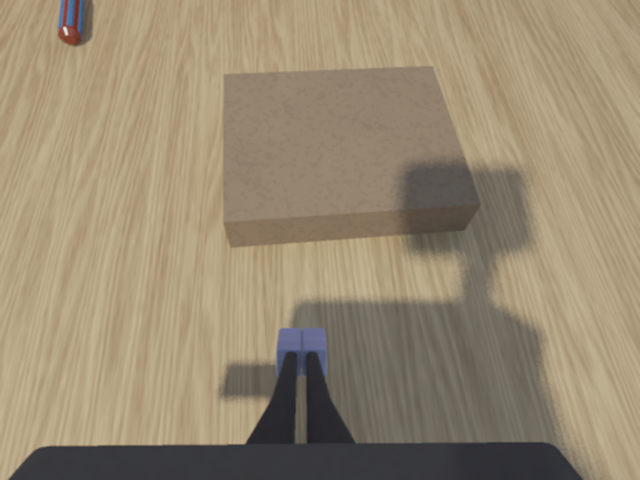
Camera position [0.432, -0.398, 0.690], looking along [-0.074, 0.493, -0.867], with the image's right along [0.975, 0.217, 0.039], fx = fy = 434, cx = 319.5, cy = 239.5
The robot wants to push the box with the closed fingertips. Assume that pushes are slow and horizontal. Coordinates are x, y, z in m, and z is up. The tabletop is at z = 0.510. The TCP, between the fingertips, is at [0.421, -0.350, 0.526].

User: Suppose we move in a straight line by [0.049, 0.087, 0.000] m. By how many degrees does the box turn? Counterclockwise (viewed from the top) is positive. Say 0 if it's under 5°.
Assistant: 16

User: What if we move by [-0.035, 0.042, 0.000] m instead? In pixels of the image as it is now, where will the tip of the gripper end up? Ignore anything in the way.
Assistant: [247, 231]

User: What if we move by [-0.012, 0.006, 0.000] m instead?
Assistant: [274, 318]
